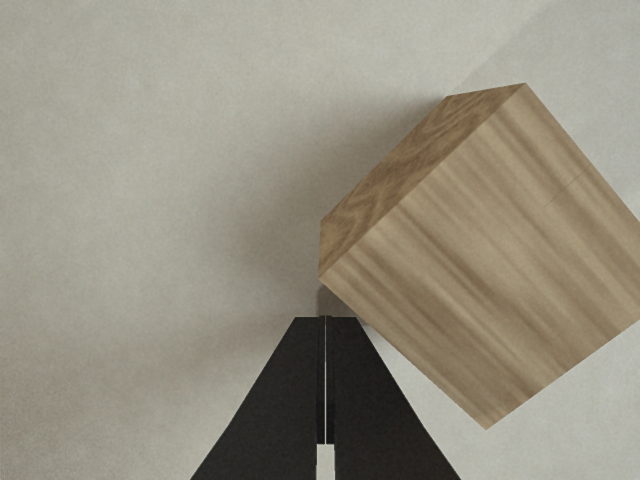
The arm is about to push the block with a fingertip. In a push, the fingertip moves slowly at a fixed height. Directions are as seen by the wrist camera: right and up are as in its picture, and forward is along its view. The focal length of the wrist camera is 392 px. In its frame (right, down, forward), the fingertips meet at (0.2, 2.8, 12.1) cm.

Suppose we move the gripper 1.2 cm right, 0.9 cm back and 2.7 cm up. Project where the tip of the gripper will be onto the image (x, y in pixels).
(369, 244)

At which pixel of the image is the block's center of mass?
(464, 245)

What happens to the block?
It slides, and turns clockwise by about 15° (seen from above).

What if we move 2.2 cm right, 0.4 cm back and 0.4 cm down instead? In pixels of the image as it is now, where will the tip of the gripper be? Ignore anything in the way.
(398, 349)

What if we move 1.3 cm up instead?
(325, 288)
